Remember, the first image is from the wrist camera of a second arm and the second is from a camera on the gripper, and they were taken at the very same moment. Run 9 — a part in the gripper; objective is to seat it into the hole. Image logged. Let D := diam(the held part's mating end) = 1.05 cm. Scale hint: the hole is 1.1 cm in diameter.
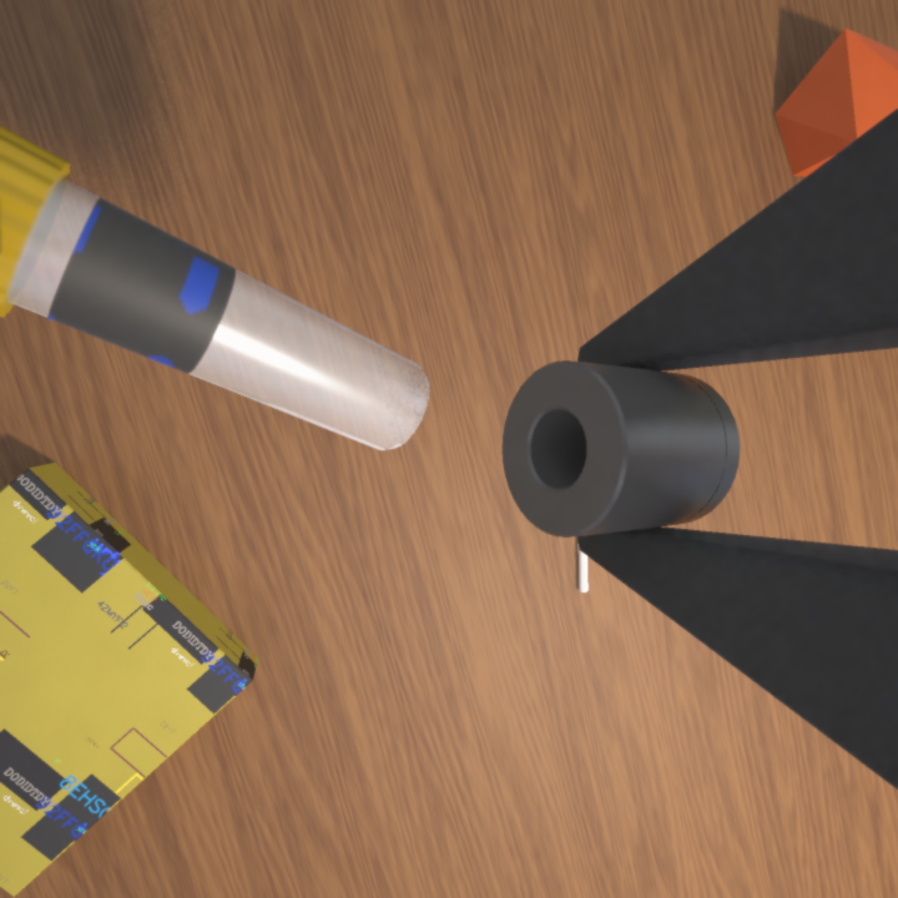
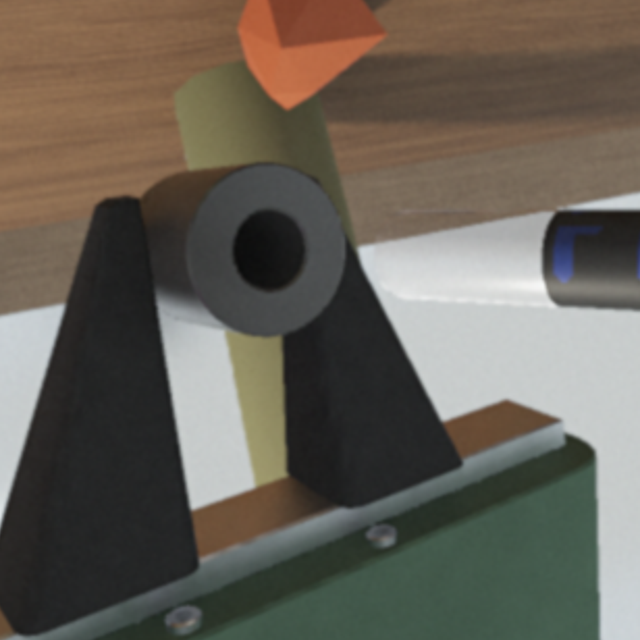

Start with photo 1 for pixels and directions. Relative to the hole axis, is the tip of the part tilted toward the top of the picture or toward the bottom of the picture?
Down
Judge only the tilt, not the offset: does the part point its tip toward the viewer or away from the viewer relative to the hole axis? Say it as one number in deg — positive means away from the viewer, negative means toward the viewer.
3
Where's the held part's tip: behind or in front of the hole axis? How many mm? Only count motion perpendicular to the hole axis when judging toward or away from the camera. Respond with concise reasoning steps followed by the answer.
Photo 1: tip at [403, 409], hole at [554, 449]
Photo 2: tip at [397, 253], hole at [271, 249]
Let g be the gap along the axis, d the offset away from photo 1's camera, and s the offset downward in photo 1
s ≈ -4.5 mm
In photo 1 it looks 16.9 mm out along the axis: 0.73 g + 0.69 d + 0.03 s = 16.9
In photo 2 it looks -0.2 mm across the axis (down is positive): -0.99 d + 0.17 s = -0.2
Solving: g = 23.9 mm, d = -0.6 mm
Final answer: In front, 0.6 mm
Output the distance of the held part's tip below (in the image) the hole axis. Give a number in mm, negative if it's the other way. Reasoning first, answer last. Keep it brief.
Tip at [403, 409], hole at [554, 449]
Gap along the axis ≈ 24.0 mm
Pushed straight in, it lands at [558, 416]
Its miss has a component of 33.0 px toward the top of the picture
Scale that way ≈ 7.3 px/mm
Offset = 33.0 / 7.3 = 4.5 mm
Final answer: -4.5
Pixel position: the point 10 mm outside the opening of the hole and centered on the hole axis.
[497, 449]
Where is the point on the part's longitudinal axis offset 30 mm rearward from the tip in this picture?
[115, 277]
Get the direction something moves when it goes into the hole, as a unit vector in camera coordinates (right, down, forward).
[0.84, 0.00, 0.54]
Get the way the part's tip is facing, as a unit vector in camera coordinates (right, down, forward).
[0.76, 0.33, 0.56]
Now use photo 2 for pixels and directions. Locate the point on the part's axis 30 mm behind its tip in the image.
[632, 260]
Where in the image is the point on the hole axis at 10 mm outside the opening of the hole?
[307, 251]
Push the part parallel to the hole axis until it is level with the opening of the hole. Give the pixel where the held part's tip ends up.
[300, 250]
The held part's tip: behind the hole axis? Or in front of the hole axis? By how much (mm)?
Behind, 4.6 mm
